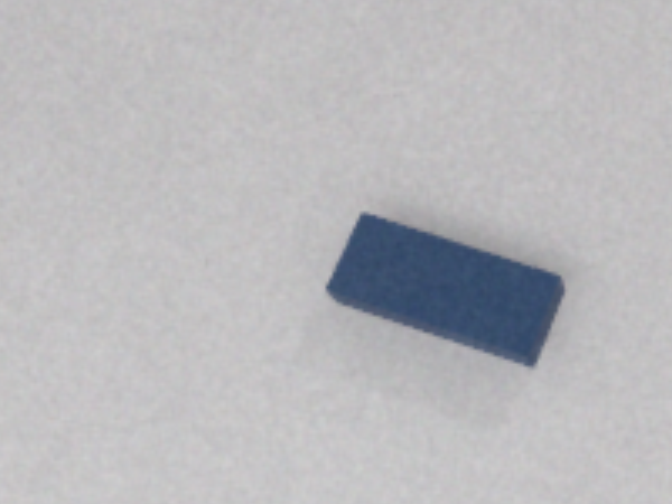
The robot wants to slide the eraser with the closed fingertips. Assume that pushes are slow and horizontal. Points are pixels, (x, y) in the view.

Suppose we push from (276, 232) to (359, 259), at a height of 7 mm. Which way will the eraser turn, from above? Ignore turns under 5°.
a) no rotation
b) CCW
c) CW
a

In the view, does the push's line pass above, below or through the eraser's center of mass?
Through it

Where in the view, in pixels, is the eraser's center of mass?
(447, 289)

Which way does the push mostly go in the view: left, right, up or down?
right
